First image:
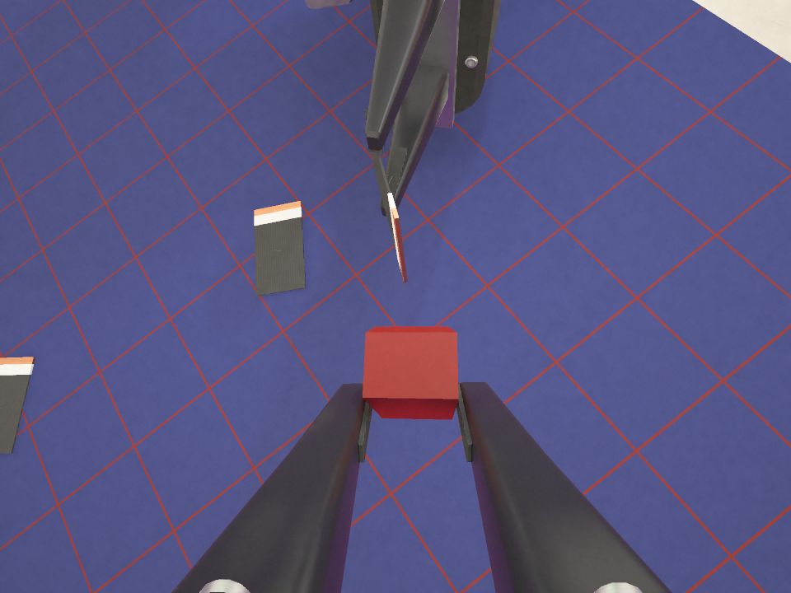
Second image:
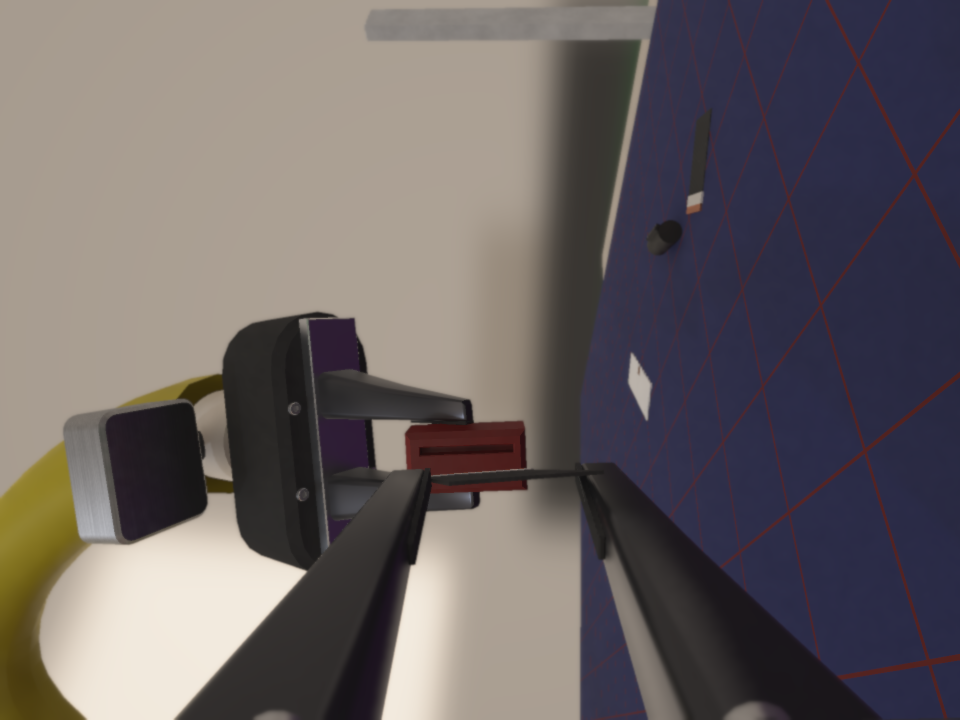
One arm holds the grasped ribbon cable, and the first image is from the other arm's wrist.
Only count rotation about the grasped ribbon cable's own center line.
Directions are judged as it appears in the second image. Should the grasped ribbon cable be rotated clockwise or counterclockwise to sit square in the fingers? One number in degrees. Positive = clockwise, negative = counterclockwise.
1.8
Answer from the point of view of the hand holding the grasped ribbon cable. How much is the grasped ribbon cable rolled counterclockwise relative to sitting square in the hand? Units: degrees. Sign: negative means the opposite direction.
1.8
